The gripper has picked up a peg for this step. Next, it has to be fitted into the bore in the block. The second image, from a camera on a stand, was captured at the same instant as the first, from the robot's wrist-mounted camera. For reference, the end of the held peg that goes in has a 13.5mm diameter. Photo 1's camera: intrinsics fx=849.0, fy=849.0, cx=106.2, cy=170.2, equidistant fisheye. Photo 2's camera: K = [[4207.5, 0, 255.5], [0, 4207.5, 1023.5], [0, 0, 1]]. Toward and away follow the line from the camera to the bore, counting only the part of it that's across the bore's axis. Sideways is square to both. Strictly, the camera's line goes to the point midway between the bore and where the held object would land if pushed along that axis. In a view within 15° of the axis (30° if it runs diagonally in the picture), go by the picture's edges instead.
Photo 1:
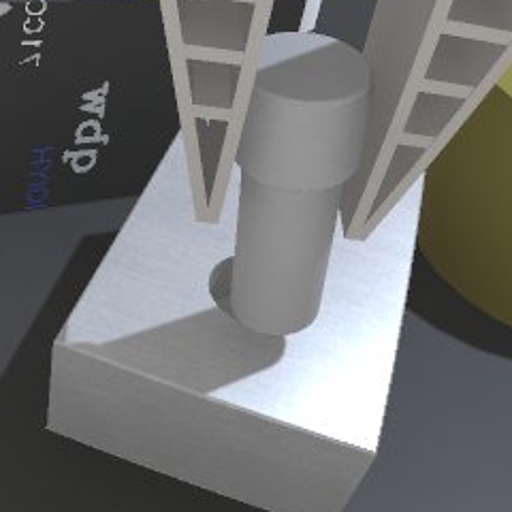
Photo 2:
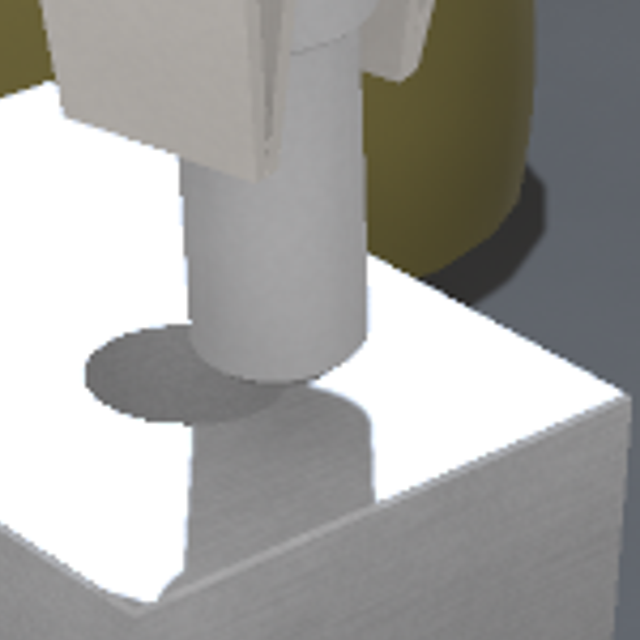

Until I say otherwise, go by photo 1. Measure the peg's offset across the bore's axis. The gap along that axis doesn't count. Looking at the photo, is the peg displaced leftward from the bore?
No

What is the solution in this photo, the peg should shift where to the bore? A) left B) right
A

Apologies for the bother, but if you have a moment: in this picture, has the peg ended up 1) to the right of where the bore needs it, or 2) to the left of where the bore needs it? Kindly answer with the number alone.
1

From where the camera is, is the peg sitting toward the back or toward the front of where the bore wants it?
front

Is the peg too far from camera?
No

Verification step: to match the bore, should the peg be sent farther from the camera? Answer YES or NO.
YES

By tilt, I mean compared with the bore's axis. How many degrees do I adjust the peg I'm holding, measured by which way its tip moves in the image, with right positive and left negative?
-7°

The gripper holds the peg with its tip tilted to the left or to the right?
The tip is tilted to the right.
